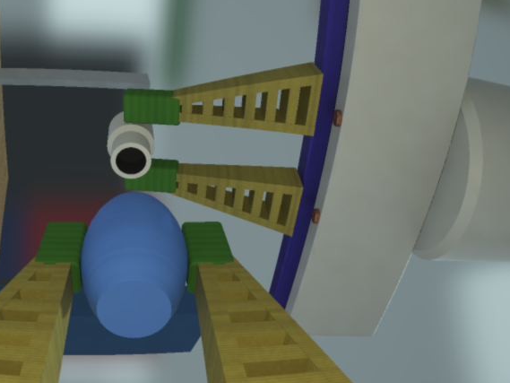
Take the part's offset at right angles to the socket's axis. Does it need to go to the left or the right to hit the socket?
left
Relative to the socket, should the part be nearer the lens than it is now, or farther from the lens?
Nearer
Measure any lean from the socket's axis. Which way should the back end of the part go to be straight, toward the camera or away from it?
Away from the camera, by 7°.
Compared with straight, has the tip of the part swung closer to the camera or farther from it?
farther
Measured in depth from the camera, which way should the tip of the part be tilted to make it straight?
Toward the camera
